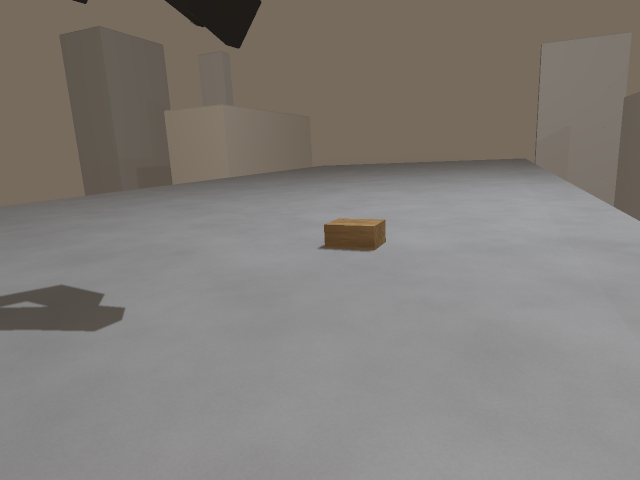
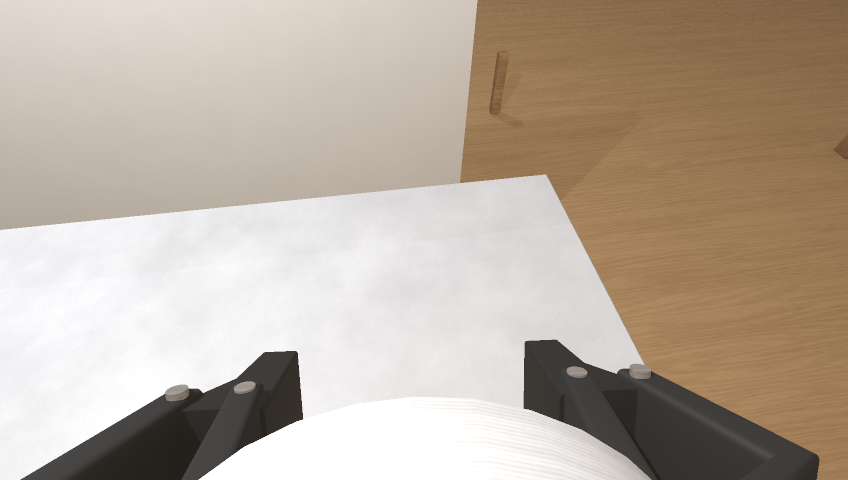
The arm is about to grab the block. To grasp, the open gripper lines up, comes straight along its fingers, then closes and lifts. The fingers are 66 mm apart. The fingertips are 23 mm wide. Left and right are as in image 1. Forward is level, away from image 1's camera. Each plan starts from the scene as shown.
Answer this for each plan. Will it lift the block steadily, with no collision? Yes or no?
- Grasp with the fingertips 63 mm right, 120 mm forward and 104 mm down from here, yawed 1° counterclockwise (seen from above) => Yes
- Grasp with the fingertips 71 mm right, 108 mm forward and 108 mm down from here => Yes
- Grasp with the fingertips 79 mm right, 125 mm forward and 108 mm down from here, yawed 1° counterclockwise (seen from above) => Yes
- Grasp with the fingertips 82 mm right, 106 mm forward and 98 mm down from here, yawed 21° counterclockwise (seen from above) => No
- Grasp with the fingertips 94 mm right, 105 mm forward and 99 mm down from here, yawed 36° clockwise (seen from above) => No
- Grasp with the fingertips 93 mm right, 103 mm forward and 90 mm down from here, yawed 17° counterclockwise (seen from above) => No
